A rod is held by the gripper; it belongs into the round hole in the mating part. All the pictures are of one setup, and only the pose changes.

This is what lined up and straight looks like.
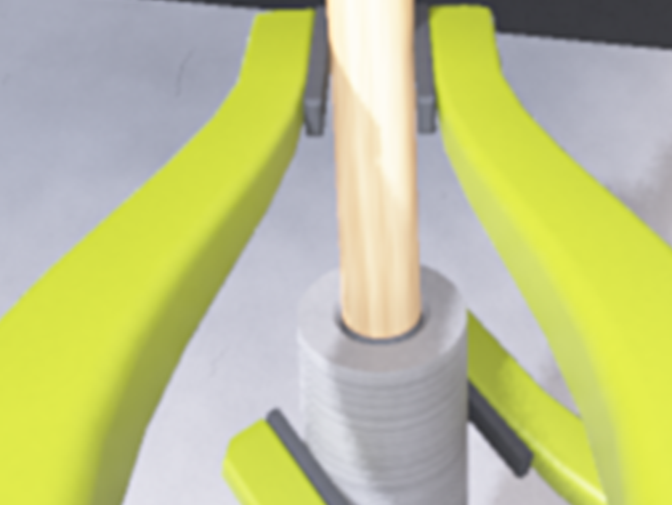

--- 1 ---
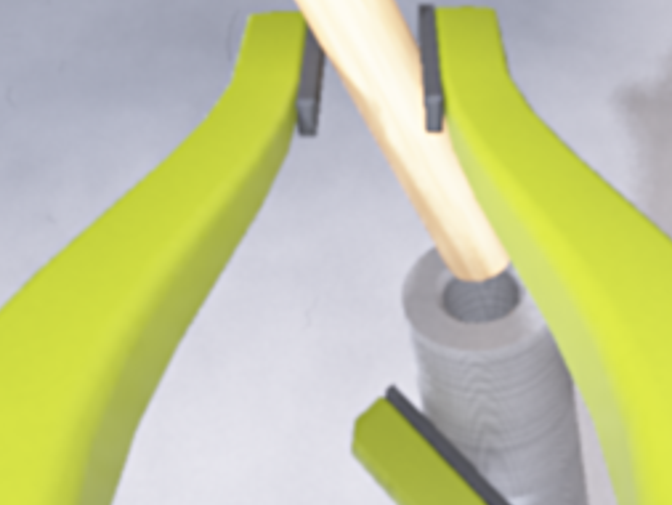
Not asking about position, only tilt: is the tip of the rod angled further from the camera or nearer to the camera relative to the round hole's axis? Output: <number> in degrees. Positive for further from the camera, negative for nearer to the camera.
10
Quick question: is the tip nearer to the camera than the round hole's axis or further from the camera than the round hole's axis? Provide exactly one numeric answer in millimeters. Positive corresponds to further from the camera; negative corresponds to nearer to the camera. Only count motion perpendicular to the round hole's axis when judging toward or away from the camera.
2.1
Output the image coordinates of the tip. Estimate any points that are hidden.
(479, 247)

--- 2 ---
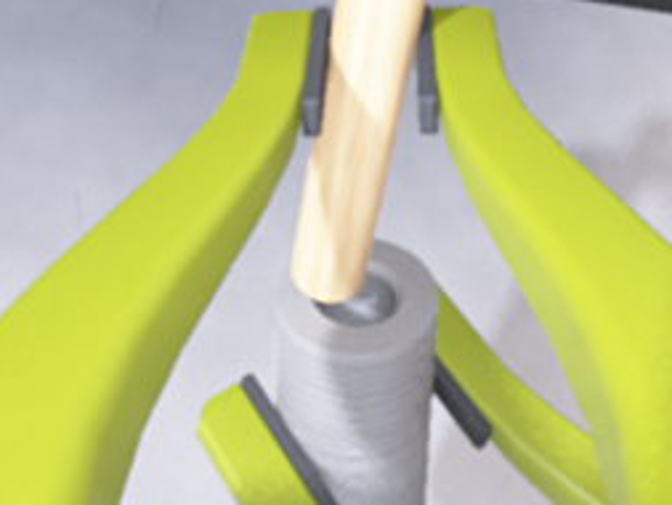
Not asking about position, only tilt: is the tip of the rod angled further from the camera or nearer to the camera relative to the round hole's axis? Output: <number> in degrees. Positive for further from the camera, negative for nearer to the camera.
9
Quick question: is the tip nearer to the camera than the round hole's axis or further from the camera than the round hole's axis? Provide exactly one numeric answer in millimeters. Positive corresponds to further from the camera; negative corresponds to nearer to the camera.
2.5
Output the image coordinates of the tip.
(328, 270)

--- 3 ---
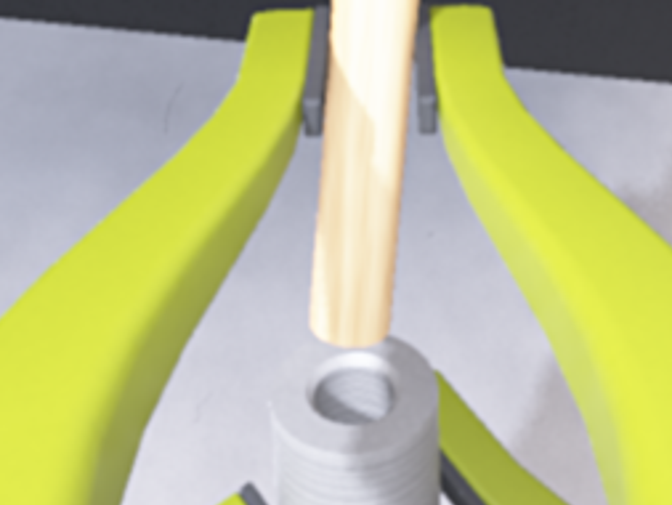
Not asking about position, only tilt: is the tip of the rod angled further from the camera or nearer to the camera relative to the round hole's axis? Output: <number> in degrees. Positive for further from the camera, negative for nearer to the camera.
-5
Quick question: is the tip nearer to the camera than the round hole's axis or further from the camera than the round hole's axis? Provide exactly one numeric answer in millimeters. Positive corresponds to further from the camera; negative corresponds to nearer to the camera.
-2.0
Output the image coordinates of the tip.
(350, 322)

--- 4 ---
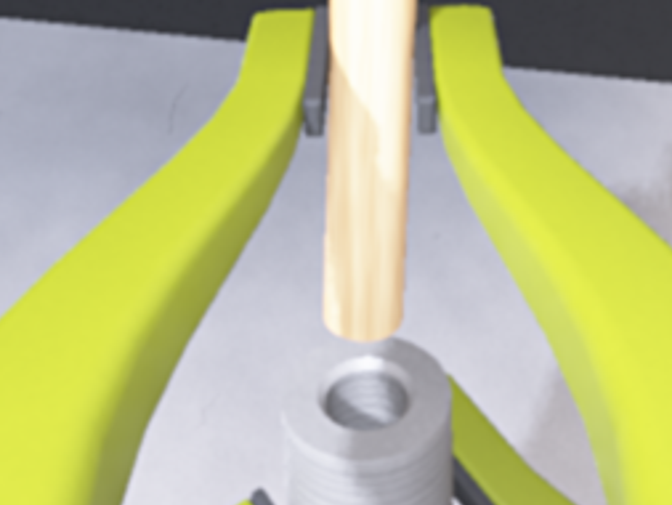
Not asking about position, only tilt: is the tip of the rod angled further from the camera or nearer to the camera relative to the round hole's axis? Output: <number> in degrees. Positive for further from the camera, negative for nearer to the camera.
-2
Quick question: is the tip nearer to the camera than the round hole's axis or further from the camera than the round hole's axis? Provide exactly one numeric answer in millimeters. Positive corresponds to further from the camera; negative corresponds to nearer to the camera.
1.9
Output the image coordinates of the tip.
(363, 315)

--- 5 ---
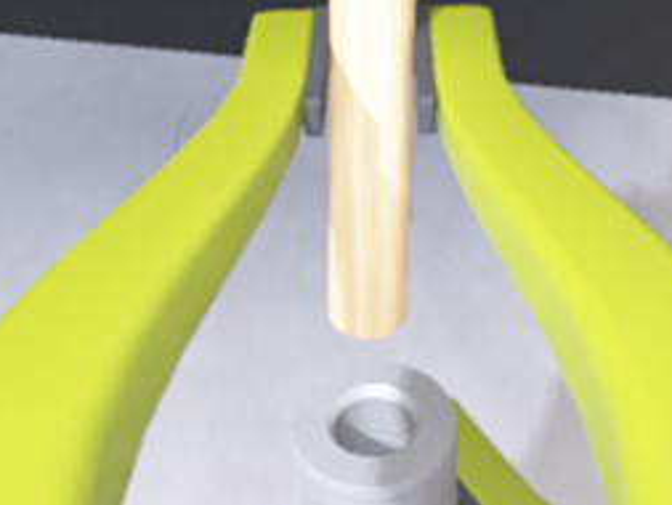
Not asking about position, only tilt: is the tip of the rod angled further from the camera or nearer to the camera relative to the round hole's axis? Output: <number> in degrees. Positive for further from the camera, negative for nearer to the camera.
0
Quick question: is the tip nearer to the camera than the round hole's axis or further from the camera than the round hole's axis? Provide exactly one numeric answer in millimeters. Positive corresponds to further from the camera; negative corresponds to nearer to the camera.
0.0
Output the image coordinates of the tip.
(368, 310)

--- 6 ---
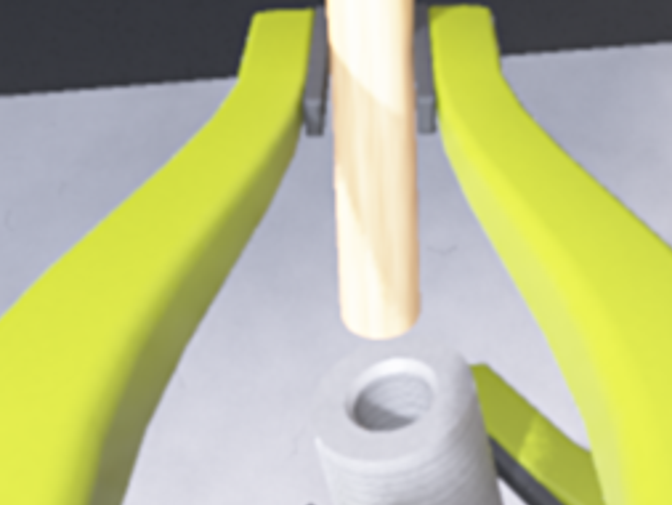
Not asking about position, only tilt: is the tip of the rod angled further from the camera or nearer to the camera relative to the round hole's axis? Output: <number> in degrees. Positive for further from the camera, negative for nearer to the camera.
3
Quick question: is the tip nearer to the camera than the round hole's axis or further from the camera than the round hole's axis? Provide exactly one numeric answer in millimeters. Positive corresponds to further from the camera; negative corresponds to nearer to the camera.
0.5
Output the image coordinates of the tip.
(381, 310)

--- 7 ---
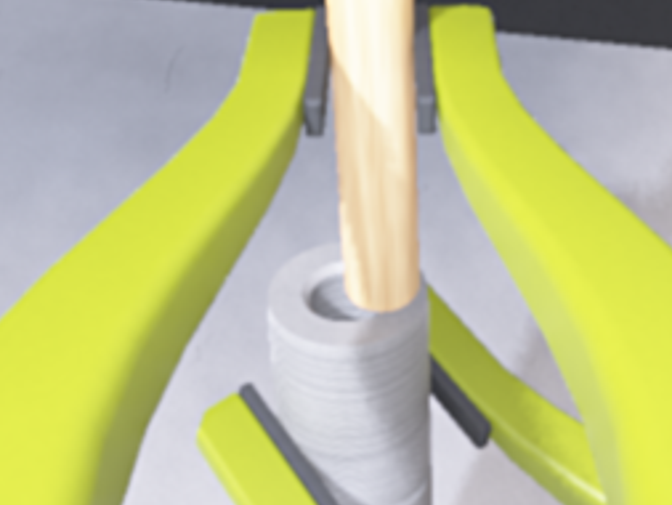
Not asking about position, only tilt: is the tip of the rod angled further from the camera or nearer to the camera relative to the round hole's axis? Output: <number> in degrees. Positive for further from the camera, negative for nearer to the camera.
11
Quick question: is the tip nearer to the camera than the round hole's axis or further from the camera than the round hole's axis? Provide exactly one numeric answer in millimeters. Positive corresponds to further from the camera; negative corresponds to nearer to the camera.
-1.2
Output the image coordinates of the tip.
(382, 281)
